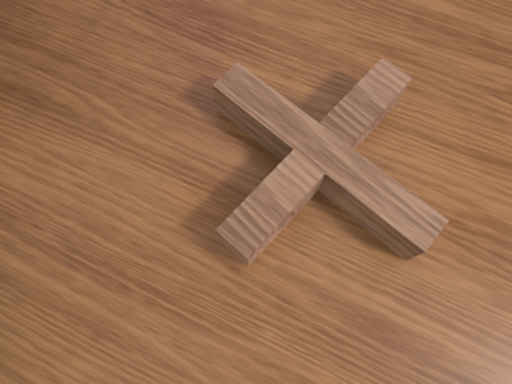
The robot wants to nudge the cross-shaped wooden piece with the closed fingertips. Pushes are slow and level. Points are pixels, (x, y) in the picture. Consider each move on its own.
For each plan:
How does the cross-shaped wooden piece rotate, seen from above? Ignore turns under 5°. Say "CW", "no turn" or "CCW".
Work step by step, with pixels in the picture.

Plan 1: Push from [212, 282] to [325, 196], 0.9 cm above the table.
Center of mass: [318, 157]
Looking along the push, its line passes 2.2 cm right of the center of mass.
Pushing on the right turns it counterclockwise.
Answer: CCW

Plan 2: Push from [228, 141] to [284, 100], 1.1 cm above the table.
Center of mass: [318, 157]
Looking along the push, its line passes 4.8 cm left of the center of mass.
Pushing on the left turns it clockwise.
Answer: CW

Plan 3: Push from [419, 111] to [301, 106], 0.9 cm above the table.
Center of mass: [318, 157]
Looking along the push, its line passes 4.1 cm right of the center of mass.
Pushing on the right turns it counterclockwise.
Answer: CCW
